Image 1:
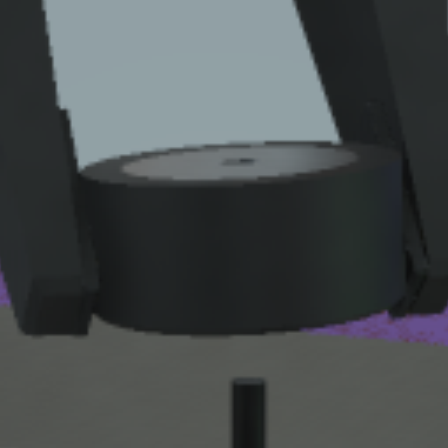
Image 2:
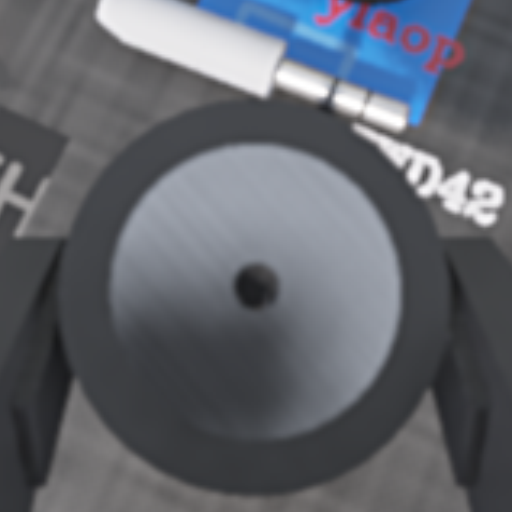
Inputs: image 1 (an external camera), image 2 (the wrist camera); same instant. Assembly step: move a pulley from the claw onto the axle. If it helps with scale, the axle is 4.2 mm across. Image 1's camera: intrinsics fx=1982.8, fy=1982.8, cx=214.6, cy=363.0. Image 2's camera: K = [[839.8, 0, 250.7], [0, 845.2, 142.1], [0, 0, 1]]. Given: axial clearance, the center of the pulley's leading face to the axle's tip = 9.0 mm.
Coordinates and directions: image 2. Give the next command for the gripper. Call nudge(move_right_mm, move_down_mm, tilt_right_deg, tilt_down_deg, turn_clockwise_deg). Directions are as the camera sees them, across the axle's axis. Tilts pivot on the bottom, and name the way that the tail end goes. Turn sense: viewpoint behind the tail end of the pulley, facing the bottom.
nudge(0.2, -1.4, -3, 0, 0)

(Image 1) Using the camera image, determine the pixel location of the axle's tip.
(249, 380)

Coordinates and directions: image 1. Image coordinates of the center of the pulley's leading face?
(247, 303)

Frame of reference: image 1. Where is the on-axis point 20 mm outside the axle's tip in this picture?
(249, 211)

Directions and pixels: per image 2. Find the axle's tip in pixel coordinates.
(249, 292)

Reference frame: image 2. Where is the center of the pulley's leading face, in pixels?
(247, 298)

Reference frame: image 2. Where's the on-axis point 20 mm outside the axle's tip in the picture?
(248, 277)

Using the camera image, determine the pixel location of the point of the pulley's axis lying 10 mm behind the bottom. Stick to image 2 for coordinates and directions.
(252, 291)

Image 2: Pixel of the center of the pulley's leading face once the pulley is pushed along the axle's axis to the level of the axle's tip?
(248, 303)

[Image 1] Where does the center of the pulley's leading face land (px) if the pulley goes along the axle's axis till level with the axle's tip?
(247, 378)
